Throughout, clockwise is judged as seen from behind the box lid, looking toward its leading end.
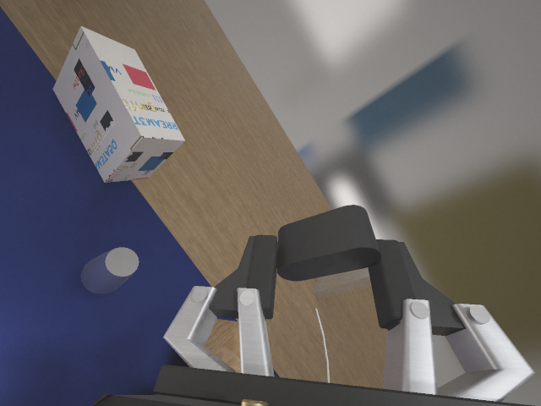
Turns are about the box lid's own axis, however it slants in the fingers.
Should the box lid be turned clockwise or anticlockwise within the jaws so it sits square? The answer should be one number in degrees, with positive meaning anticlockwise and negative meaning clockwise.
-26
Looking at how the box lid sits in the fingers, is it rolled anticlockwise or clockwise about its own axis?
Anticlockwise
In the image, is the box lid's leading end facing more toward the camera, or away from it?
Away
